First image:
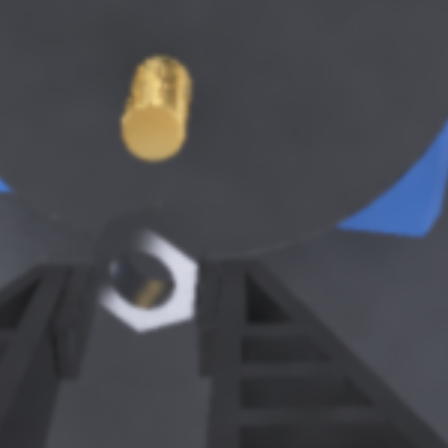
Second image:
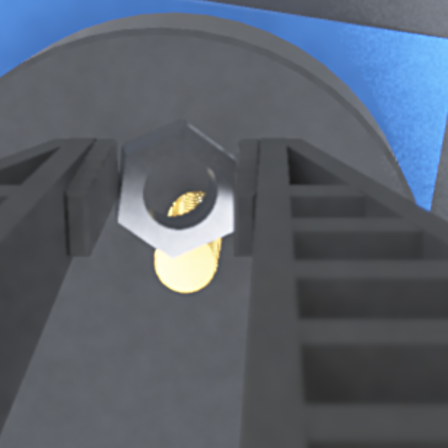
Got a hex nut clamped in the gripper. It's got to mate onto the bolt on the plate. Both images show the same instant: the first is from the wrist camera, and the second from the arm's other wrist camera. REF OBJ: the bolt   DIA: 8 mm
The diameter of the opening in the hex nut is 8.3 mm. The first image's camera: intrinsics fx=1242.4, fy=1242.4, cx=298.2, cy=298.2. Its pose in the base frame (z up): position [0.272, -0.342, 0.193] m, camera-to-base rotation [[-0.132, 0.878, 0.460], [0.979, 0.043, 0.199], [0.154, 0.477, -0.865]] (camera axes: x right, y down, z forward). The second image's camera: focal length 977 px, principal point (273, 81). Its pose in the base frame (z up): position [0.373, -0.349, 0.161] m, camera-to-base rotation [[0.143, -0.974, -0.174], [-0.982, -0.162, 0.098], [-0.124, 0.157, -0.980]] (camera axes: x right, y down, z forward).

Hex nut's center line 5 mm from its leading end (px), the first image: (147, 273)
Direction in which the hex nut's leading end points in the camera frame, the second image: [-0.22, -0.11, 0.97]
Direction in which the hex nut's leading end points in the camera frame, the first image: [0.19, -0.51, 0.84]
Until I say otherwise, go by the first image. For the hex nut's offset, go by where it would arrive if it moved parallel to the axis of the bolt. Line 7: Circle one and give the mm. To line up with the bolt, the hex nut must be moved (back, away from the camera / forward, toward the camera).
Forward, toward the camera, 13 mm
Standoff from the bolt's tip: 8 mm
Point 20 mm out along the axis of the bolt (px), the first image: (139, 195)
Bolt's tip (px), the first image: (152, 132)
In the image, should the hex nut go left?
Yes
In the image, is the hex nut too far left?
No
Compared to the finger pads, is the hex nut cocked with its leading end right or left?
Right
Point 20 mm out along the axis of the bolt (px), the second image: (168, 332)
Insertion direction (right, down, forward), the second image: [0.00, -0.18, 0.98]
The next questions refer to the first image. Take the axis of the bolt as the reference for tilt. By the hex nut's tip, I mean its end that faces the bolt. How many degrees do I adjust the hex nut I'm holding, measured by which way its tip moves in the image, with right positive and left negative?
-12°
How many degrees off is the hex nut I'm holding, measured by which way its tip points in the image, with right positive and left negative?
12°
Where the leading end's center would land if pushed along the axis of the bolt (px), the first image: (162, 227)
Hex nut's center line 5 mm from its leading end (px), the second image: (178, 189)
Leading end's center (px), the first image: (158, 253)
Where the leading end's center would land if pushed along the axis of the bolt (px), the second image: (179, 163)
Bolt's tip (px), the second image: (185, 264)
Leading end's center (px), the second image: (173, 180)
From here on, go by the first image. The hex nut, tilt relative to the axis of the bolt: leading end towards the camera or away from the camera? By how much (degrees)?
6 degrees towards
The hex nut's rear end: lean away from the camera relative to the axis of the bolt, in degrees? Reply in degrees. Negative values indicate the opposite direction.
6
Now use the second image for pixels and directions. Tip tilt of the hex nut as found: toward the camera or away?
As found, the tip is tilted 7° away from the camera.
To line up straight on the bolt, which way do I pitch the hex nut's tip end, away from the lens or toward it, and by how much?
Toward the lens, 7°
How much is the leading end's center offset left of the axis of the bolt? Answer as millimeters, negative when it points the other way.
4
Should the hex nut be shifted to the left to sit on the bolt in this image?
No
